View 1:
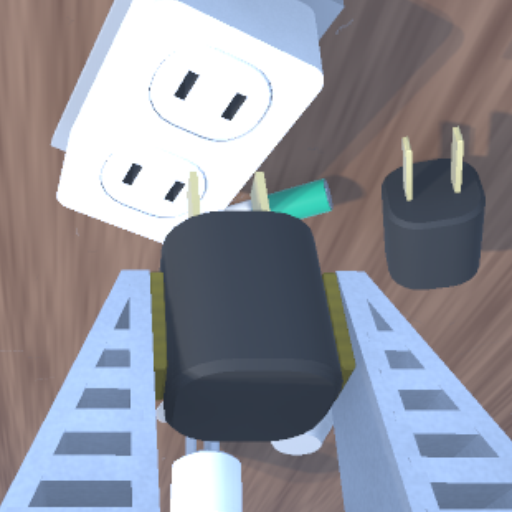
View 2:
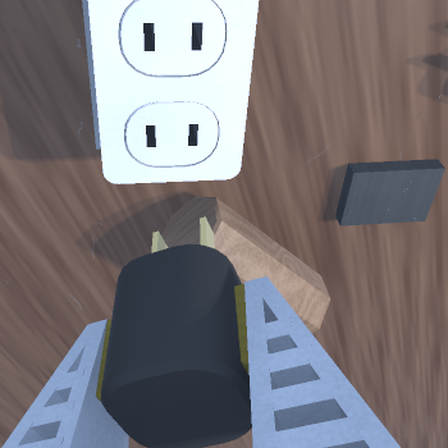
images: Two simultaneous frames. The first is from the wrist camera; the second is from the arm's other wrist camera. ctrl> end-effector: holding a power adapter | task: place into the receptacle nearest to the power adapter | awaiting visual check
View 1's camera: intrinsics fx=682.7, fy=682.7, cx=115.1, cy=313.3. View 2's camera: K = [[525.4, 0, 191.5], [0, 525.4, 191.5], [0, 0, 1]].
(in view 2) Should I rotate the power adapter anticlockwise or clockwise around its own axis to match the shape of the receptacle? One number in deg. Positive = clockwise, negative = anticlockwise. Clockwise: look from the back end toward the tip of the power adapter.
23
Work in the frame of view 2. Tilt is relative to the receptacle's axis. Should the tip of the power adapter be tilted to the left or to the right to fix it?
The tip should be tilted to the left.
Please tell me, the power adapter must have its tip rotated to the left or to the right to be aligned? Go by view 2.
To the left.
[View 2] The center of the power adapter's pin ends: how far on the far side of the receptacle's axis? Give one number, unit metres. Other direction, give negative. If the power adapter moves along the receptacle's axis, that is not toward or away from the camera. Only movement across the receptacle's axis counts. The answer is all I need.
0.007
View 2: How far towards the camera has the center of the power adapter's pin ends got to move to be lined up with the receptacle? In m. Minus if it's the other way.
0.007
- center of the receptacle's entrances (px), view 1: (210, 96)
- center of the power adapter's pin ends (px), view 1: (224, 181)
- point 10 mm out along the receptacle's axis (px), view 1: (209, 123)
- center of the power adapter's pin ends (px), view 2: (183, 232)
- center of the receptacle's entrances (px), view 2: (172, 135)
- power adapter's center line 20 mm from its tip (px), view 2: (183, 291)
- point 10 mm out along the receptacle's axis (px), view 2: (175, 154)
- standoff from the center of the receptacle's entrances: 0.036 m
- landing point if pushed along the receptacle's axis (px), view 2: (172, 154)
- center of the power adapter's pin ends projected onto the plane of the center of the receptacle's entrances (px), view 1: (224, 74)
